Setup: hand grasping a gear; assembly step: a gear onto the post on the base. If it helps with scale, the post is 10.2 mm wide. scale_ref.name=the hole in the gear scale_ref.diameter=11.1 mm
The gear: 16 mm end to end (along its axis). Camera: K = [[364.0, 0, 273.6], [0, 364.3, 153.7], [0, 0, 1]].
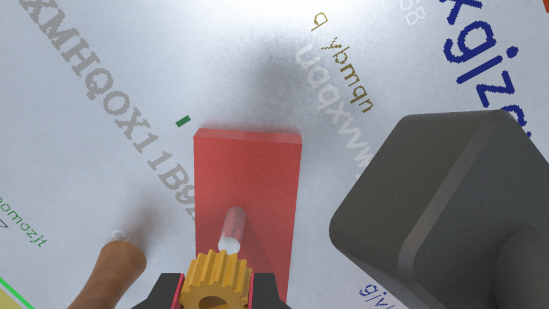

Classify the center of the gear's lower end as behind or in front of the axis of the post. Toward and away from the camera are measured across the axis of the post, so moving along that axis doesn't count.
in front

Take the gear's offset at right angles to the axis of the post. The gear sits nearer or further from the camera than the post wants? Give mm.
Nearer, 1.5 mm.

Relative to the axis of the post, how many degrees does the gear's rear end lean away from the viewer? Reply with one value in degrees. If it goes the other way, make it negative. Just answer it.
5

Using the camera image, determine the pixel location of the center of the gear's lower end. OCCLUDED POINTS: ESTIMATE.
[220, 273]

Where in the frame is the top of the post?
[229, 246]

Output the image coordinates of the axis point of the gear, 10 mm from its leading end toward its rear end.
[216, 293]

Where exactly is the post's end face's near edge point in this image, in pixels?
[231, 237]

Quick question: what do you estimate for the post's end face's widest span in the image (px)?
22

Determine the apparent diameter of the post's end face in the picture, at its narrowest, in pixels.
18

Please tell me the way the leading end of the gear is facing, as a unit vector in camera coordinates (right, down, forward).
[0.03, -0.46, 0.89]

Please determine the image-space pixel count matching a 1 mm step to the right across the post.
2.2

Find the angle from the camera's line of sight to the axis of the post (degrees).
37

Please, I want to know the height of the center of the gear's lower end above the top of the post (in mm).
20.5
